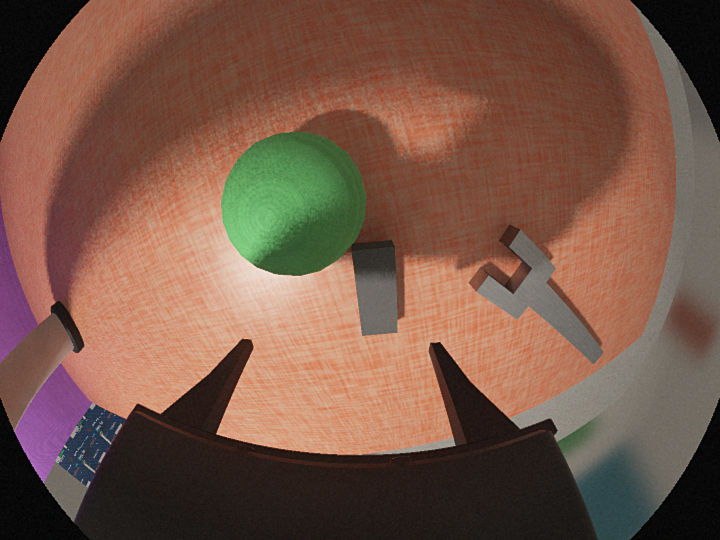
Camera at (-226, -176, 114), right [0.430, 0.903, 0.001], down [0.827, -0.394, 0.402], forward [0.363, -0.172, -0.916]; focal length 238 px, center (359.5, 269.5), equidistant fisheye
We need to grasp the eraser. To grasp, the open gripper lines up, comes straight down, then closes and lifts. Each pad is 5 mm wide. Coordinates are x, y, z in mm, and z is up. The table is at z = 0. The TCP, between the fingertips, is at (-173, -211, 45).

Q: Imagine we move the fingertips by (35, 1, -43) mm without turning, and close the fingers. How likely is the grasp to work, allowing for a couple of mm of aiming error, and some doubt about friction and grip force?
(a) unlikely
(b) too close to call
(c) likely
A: a
